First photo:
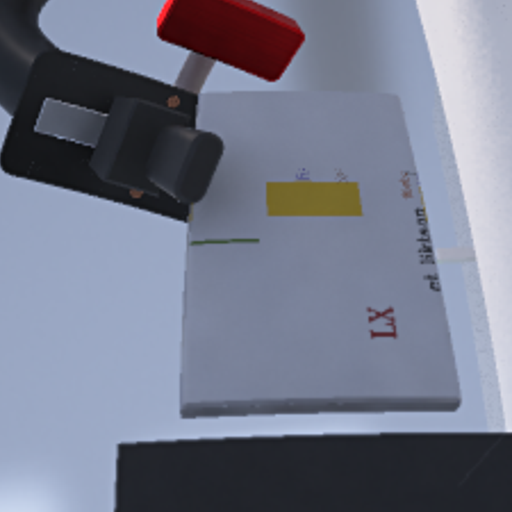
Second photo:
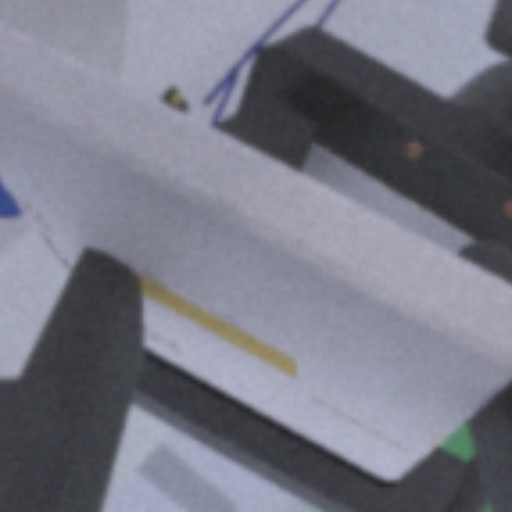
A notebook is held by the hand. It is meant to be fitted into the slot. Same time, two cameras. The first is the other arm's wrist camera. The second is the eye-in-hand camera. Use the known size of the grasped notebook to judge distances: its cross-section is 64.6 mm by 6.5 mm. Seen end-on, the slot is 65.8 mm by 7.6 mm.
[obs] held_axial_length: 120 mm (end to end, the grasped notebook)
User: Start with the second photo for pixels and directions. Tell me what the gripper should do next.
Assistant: It's lined up and straight, so slide it straight in.
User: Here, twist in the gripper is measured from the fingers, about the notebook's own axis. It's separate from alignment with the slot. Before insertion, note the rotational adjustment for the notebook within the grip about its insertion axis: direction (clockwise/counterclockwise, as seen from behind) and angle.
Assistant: Counterclockwise, 29°
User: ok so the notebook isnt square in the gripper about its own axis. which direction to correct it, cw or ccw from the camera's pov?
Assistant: ccw
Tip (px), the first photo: (323, 408)
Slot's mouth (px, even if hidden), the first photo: (325, 451)
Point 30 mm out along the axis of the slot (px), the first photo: (317, 339)
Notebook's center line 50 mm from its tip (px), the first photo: (311, 245)
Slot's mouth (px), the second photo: (256, 397)
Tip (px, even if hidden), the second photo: (252, 388)
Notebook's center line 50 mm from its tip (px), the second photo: (239, 332)
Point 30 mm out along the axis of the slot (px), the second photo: (250, 370)
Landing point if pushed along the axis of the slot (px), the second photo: (255, 396)
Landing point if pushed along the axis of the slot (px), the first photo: (327, 451)
